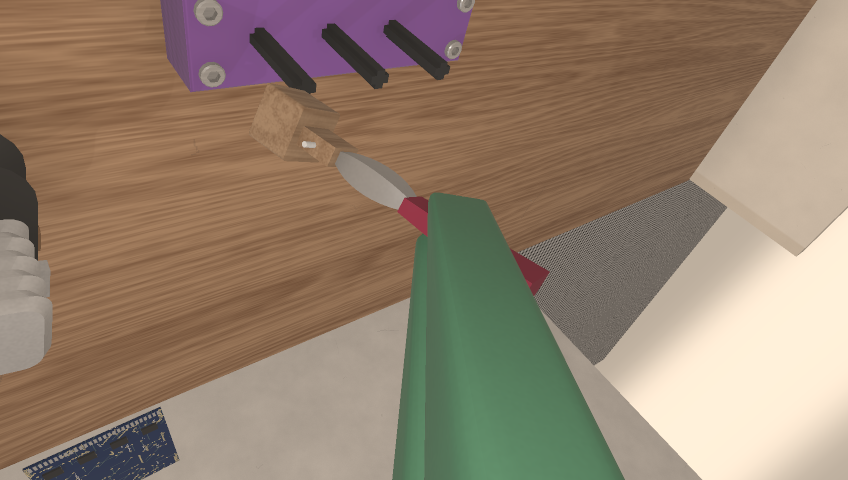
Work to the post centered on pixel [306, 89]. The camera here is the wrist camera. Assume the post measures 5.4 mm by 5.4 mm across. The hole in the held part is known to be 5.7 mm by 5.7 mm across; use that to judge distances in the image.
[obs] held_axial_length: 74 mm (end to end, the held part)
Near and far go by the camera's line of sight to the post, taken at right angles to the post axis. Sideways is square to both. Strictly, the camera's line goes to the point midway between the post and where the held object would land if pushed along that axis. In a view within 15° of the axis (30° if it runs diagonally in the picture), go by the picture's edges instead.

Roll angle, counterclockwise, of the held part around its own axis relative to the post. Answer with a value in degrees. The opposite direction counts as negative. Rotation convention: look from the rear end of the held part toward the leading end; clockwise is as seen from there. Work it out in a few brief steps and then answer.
Across its leading end, its midline runs from (267, 136) to (287, 86)
Matched to the post, that would run from (276, 135) to (278, 87)
So it's rolled about 25° clockwise
Answer: -25
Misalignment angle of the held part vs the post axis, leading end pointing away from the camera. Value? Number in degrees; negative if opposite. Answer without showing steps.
-10
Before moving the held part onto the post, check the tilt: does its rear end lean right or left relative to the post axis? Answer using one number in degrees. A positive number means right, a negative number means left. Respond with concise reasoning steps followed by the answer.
Leading end at (277, 112)
50 mm back along its center line: (439, 224)
If it were straight, that would be at (390, 250)
The difference has a component of 54.4 px right
At about 4.98 px/mm, that's 54.4 / 4.98 = 10.9 mm
Its rear end leans asin(10.9 / 50) = 13° that way, so its leading end points left
Answer: 13
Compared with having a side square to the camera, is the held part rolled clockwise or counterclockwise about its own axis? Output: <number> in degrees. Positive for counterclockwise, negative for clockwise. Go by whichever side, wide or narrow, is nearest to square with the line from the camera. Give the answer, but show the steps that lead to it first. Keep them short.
Across its leading end, its midline runs from (267, 136) to (287, 86)
Square to the camera, that would run from (261, 135) to (292, 89)
So it's rolled about 18° counterclockwise
Answer: 18
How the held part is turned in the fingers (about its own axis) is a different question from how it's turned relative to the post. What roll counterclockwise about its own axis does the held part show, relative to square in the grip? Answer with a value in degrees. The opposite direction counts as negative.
-25
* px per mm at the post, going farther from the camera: 3.3
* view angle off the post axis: 40 degrees
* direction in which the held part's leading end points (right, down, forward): [-0.77, -0.55, 0.32]
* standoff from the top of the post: 2.4 mm
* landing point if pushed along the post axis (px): (272, 106)
